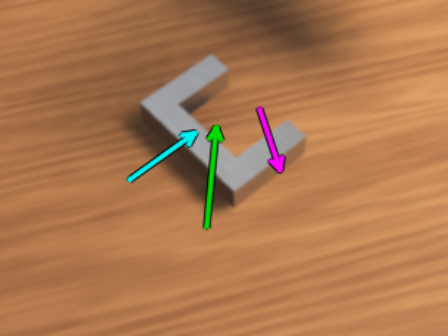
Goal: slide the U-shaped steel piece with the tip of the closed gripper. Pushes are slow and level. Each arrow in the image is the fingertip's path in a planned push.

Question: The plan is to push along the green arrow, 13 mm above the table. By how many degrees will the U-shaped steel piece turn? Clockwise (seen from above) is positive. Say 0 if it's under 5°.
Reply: -17
